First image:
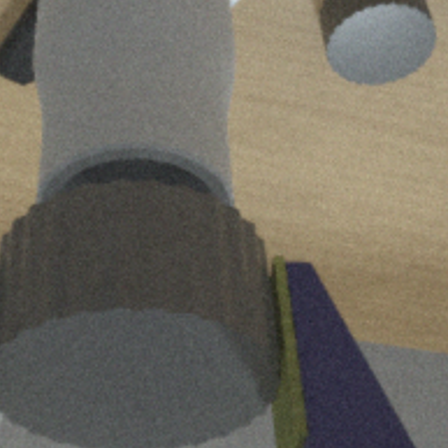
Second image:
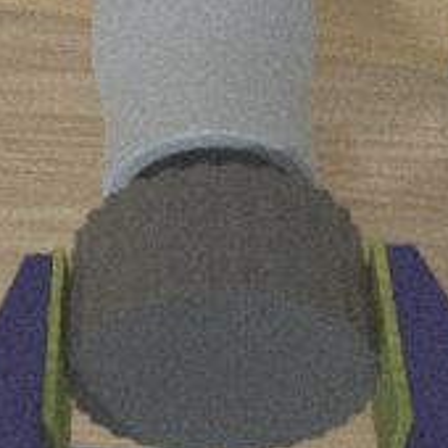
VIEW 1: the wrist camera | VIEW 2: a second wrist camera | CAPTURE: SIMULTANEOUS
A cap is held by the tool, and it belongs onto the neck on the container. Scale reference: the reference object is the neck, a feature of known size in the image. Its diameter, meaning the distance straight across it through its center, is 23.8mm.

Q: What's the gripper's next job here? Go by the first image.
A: It's lined up and straight, so guide it straight on.
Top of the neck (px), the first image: (135, 212)
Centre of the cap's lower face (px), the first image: (132, 265)
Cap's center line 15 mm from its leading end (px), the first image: (132, 386)
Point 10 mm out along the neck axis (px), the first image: (135, 282)
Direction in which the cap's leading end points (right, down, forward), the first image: [0.00, -0.73, 0.69]
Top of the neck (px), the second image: (209, 206)
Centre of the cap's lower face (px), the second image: (214, 260)
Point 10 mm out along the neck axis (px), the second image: (212, 279)
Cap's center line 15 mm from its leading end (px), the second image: (219, 382)
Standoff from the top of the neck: 7.6 mm
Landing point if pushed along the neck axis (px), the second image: (212, 205)
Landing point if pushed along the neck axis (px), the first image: (132, 213)
